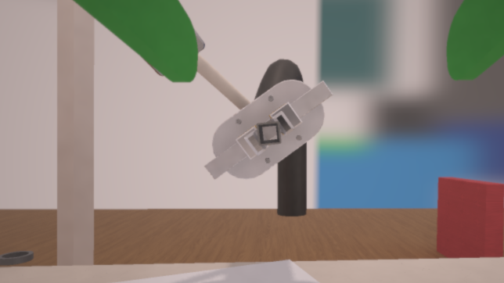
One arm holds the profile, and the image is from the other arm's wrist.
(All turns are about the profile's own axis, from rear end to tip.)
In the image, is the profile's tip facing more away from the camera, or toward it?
Toward

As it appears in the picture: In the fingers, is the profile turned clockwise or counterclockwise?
Clockwise

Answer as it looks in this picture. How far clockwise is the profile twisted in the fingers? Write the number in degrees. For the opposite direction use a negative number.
30

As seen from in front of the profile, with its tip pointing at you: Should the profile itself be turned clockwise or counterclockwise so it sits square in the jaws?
Counterclockwise
